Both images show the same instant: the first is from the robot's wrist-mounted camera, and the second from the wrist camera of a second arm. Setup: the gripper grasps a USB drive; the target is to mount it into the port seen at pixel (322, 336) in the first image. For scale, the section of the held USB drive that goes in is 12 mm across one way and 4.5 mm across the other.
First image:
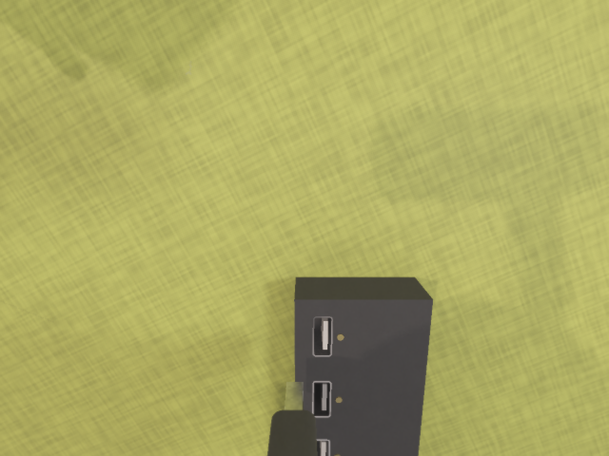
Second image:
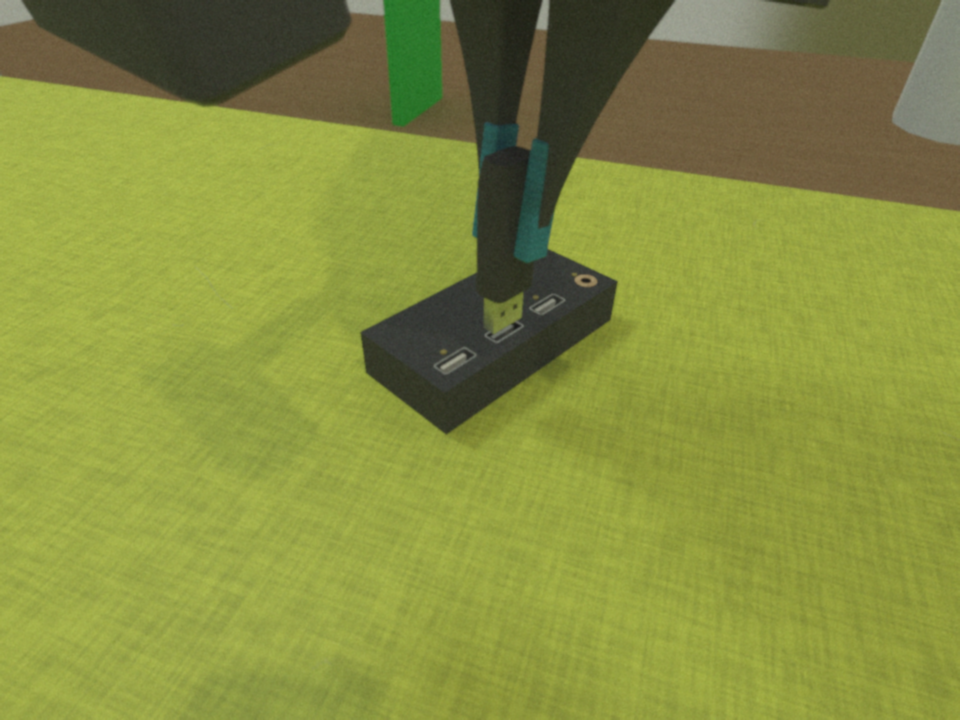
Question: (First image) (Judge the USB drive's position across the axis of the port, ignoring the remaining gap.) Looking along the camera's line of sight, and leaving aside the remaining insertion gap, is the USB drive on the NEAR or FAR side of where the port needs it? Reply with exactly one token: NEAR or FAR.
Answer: FAR

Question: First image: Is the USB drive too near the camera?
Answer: No

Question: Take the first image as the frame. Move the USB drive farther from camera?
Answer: No

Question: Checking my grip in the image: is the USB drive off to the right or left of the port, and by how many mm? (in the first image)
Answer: Left, 8.2 mm
